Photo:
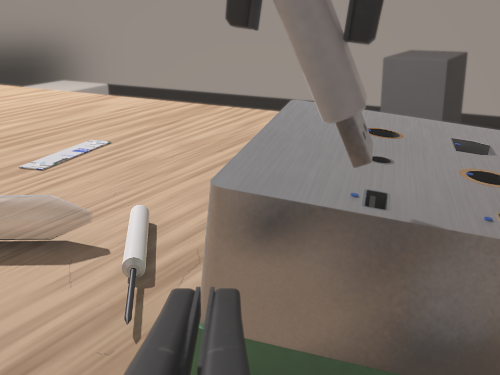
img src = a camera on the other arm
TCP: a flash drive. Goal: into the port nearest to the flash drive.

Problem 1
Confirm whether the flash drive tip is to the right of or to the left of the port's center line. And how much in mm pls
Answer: Left, 5 mm
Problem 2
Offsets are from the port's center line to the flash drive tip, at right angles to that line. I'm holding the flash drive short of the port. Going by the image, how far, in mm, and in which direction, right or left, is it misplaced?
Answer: 5 mm, left
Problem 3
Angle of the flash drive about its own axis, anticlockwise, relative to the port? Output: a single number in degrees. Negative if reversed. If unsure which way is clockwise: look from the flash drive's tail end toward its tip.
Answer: 0
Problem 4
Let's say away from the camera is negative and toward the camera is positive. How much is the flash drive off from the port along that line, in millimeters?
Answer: +5 mm
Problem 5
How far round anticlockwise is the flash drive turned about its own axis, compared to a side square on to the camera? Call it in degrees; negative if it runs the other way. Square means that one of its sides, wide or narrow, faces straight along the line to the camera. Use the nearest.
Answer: -10
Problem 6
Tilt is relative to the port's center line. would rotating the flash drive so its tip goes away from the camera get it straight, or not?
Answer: no
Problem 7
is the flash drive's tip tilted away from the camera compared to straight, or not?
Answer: yes
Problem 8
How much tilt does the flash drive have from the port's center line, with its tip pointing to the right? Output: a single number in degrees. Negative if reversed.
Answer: 29
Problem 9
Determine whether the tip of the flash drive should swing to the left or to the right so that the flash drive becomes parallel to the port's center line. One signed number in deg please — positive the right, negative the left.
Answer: -29
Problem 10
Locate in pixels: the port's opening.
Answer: [376, 199]
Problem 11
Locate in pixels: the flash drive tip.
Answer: [363, 156]
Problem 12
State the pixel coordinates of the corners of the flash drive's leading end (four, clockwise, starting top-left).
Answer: [355, 149], [373, 143], [372, 163], [353, 169]
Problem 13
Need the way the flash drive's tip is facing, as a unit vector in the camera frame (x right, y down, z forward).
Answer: [0.40, 0.86, 0.32]
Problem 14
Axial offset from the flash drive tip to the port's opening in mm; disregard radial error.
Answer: 12 mm
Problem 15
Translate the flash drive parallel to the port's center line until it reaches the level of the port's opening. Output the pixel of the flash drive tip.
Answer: [355, 202]
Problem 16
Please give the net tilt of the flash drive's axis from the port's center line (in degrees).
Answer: 30°
